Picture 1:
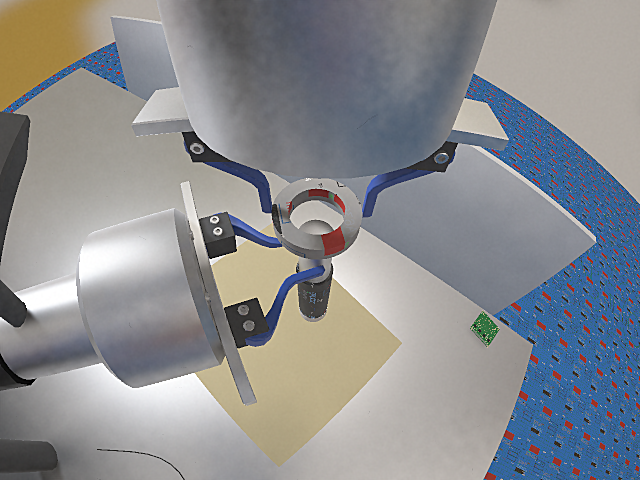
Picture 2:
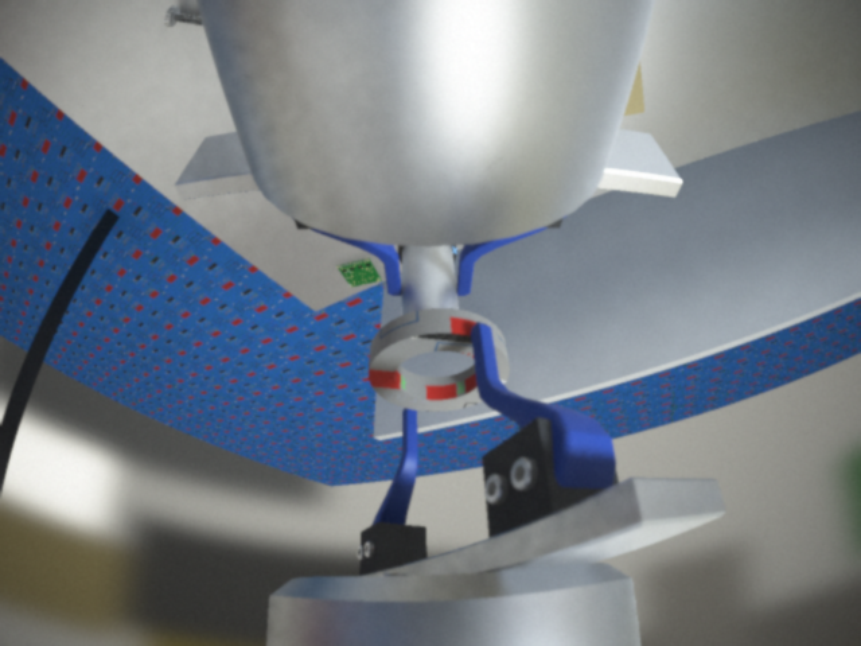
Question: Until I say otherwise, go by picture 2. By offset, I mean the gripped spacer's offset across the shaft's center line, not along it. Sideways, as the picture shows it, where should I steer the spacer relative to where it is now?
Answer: Further left

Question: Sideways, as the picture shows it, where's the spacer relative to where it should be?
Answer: Too far right

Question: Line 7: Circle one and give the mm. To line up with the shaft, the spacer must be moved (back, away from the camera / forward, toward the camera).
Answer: Forward, toward the camera, 1 mm
